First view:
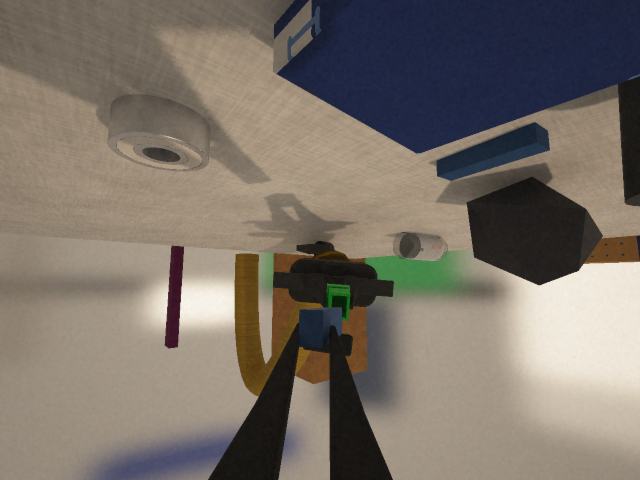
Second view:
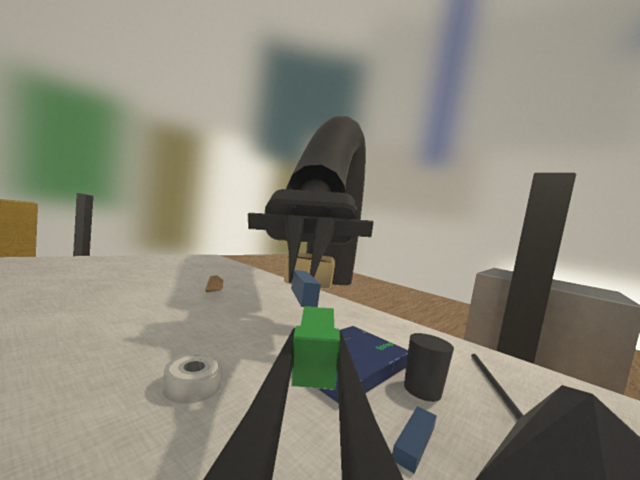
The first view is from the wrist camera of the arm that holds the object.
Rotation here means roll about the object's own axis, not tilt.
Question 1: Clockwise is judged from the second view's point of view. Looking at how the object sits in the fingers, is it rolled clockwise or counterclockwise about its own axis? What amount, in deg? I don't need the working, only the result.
Clockwise, 4 degrees

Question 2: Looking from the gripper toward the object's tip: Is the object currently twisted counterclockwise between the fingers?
Yes

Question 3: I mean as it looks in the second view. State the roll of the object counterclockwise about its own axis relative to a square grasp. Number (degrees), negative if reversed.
-4
